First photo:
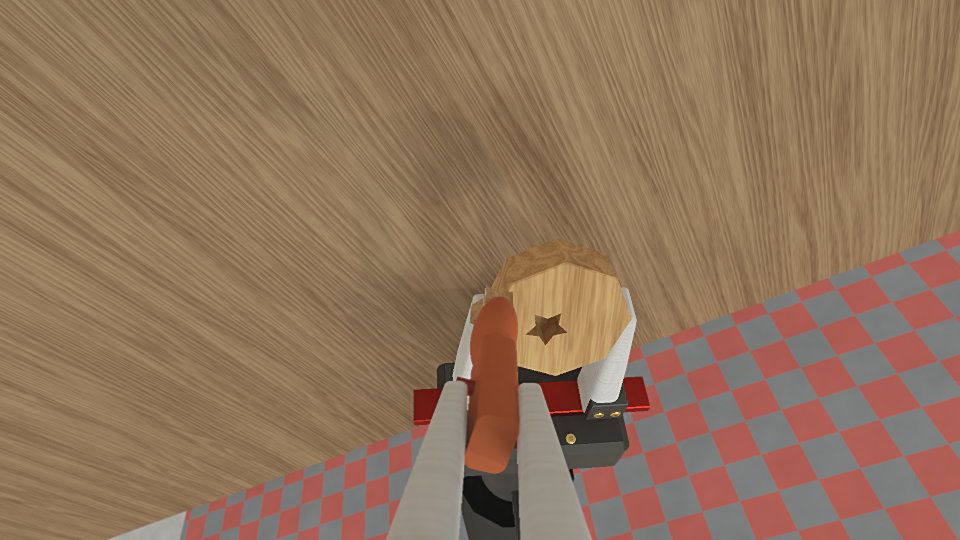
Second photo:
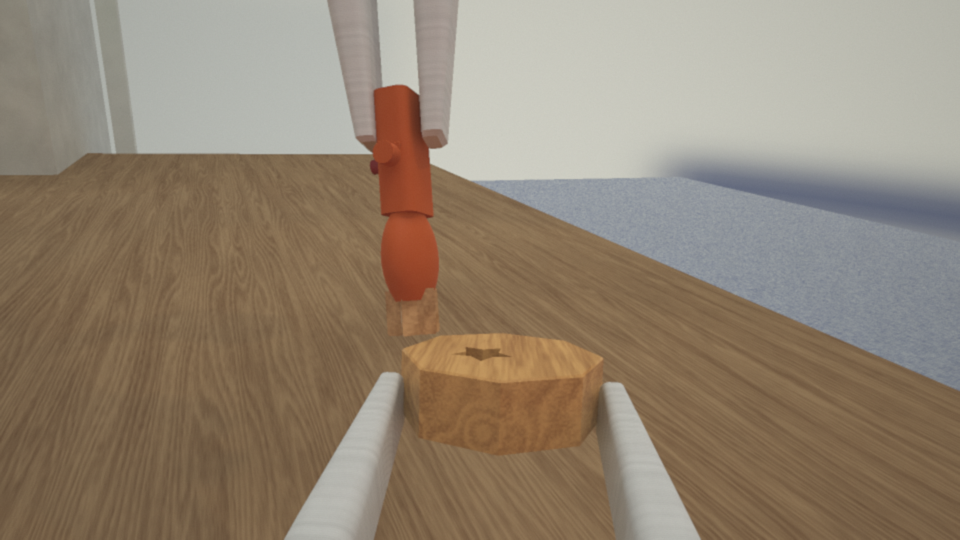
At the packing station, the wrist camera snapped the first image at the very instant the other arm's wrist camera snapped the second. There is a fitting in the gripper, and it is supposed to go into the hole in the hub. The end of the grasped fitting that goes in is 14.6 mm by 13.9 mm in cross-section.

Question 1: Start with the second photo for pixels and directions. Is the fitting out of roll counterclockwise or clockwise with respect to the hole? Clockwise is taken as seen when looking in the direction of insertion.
clockwise
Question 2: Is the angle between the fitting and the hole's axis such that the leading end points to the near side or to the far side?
near side
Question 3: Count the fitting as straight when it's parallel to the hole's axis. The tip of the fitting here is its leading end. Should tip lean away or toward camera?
away
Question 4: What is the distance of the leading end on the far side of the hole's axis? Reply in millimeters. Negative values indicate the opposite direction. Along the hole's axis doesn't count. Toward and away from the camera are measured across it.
+14.9
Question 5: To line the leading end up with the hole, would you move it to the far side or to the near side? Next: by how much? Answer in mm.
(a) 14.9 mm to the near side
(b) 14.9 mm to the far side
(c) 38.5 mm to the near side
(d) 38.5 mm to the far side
a
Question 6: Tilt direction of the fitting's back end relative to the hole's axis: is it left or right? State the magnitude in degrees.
left, 5°
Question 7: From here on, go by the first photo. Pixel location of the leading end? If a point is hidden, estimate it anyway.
(494, 303)
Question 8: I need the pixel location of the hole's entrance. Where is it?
(546, 328)
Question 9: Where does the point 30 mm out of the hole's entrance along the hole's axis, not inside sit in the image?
(564, 390)
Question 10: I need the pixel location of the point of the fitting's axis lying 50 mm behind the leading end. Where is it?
(492, 399)
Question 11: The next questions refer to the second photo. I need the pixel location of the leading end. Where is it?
(415, 334)
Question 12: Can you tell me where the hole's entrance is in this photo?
(482, 353)
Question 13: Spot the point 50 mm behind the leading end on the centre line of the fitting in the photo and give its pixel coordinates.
(404, 153)
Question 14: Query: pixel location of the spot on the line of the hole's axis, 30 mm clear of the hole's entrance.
(486, 232)
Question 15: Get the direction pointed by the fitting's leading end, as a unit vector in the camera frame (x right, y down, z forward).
[0.07, 1.00, -0.05]
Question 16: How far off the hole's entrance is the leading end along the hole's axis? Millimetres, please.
1.4 mm
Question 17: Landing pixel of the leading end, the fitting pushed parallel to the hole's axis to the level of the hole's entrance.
(415, 339)
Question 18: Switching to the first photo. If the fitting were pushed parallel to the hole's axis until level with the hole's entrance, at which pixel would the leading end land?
(494, 300)
